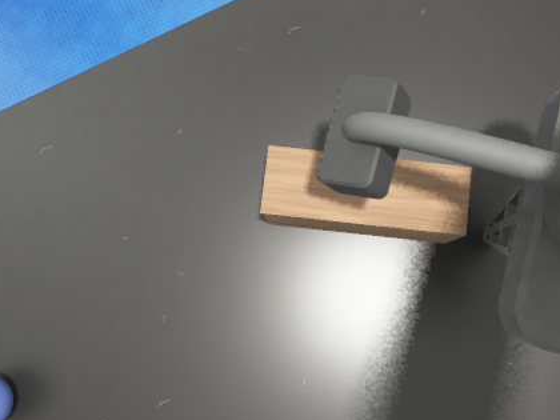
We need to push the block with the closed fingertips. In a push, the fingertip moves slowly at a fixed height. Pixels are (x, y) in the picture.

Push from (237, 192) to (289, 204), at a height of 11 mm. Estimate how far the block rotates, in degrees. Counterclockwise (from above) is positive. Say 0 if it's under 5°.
0
